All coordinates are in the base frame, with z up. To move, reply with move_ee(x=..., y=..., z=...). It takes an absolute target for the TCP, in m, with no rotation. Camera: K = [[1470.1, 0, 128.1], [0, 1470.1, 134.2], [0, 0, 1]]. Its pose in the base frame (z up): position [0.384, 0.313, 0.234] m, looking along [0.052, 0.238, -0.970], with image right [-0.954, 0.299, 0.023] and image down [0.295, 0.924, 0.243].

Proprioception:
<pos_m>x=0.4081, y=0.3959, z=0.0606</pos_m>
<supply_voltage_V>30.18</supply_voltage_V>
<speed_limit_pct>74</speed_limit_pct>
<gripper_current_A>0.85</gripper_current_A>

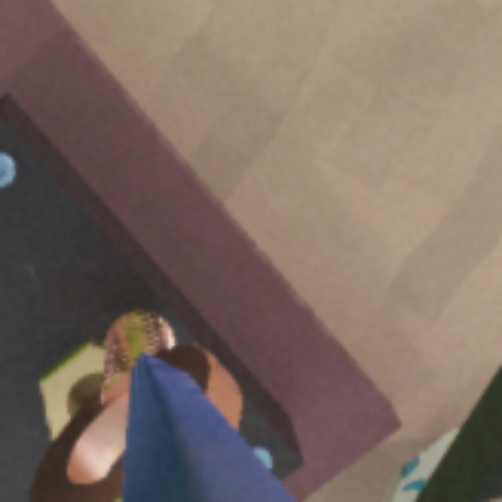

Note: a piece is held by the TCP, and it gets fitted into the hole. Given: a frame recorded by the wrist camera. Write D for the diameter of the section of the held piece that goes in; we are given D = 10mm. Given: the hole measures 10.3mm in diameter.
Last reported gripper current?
0.85 A
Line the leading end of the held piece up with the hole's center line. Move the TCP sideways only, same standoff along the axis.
move_ee(x=0.4175, y=0.4061, z=0.0606)
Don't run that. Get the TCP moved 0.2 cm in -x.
move_ee(x=0.4061, y=0.3959, z=0.0606)
